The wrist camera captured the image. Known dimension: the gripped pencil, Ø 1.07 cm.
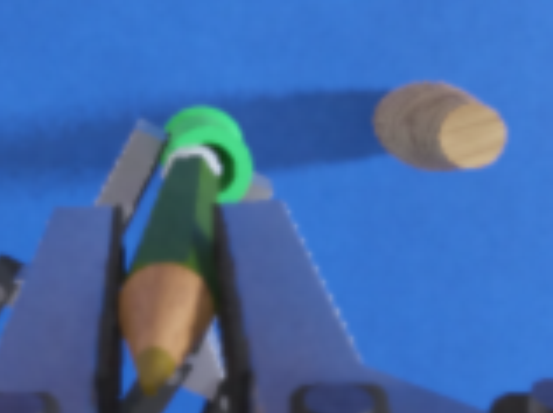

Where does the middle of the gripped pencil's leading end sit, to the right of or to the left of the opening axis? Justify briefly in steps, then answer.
Leading end at x=192, y=170, opening at x=208, y=169
Gap along the axis ≈ 0.9 mm
Pushed straight in, it lands at x=192, y=170
Its miss has a component of 16.7 px left
Scale that way ≈ 4.96 px/mm
Offset = 16.7 / 4.96 = 3.4 mm
Answer: Left

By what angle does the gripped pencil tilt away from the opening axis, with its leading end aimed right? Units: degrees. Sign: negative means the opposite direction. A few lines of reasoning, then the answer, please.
Leading end at x=192, y=170
50 mm back along its center line: x=184, y=212
If it were straight, that would be at x=201, y=210
The difference has a component of 17.8 px left
At about 6.61 px/mm, that's 17.8 / 6.61 = 2.7 mm
Its rear end leans asin(2.7 / 50) = 3° that way, so its leading end points right
Answer: 3

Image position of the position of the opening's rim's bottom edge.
x=208, y=197

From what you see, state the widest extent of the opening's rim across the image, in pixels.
56 px

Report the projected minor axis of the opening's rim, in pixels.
55 px

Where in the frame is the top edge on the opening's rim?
x=208, y=141

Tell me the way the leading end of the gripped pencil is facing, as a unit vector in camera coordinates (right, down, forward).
[0.08, -0.12, 0.99]

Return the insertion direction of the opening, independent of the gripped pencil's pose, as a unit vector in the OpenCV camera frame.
[0.03, -0.12, 0.99]
